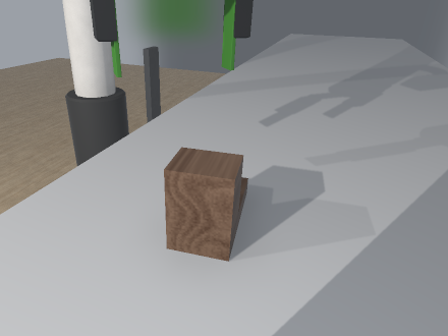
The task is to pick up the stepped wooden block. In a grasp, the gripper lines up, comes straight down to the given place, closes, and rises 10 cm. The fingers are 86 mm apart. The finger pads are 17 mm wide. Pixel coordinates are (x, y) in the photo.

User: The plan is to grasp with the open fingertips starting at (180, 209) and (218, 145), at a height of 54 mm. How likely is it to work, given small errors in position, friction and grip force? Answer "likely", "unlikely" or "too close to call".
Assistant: likely
